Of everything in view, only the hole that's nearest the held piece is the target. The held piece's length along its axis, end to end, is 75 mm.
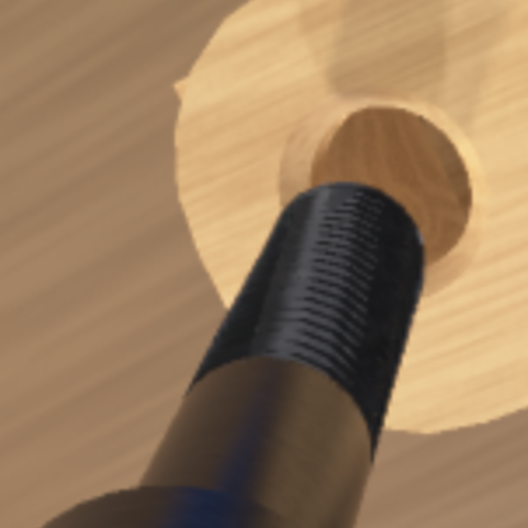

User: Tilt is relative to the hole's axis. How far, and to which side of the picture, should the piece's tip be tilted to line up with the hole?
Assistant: 12.6° to the right
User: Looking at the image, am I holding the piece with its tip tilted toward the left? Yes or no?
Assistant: Yes
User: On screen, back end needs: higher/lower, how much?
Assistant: Higher, 1.8°
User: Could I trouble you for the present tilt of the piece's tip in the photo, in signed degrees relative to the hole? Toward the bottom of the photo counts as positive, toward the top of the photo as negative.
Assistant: -1.8°
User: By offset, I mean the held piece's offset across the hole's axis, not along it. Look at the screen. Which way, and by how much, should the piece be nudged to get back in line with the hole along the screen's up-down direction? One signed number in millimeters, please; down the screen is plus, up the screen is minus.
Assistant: -2.4 mm
